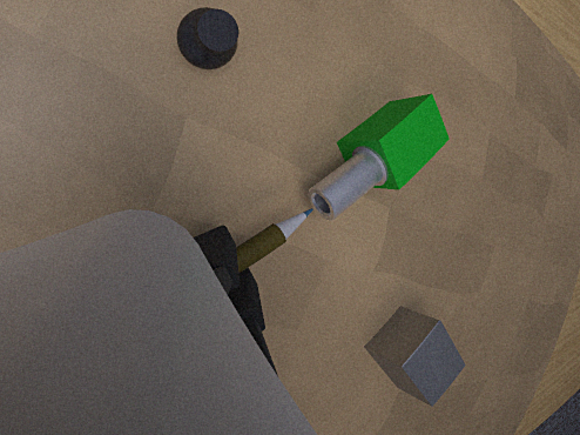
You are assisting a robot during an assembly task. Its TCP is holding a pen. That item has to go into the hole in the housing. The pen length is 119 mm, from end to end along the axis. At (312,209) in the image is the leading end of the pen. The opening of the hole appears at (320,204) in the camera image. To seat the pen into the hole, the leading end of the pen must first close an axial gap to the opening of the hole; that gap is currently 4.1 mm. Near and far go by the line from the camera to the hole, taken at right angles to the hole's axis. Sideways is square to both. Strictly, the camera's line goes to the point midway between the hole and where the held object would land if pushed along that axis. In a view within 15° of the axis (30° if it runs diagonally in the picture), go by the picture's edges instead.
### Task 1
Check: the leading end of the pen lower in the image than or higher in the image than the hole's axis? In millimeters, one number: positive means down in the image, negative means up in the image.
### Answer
-0.6
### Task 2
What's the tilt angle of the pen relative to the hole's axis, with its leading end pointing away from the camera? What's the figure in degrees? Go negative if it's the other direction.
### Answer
0
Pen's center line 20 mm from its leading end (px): (271,237)
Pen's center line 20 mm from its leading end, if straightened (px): (271,237)
